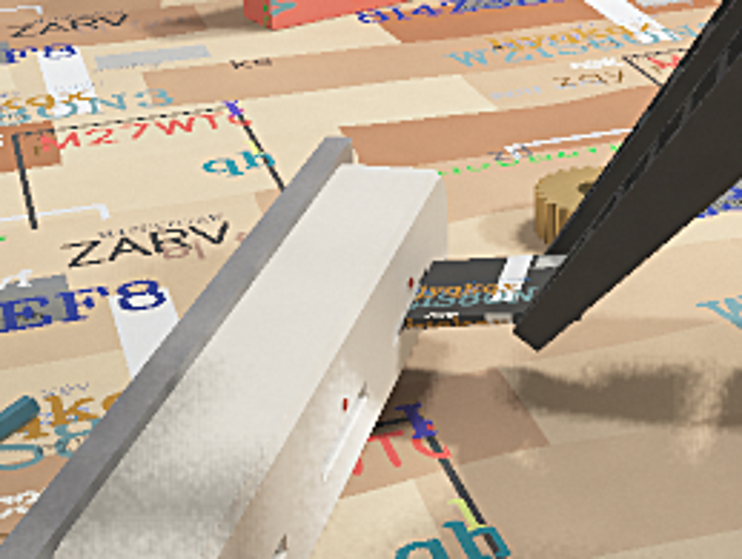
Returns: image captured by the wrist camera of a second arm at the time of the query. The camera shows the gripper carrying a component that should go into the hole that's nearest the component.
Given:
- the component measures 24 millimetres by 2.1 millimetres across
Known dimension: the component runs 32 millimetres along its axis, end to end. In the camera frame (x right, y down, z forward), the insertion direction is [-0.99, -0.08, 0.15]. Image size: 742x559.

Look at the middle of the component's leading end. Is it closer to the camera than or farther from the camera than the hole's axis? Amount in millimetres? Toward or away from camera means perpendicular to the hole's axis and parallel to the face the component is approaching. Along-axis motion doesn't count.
Can't tell exactly from this view: probably between 2.0 mm farther and 12.0 mm farther. A closer look or another angle would help.
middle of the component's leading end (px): [418, 293]
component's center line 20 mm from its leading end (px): [524, 288]
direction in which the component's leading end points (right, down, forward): [-0.98, 0.03, 0.20]
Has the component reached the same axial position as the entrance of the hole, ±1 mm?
yes
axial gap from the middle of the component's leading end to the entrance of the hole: 0.4 mm
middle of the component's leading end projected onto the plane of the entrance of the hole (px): [416, 293]
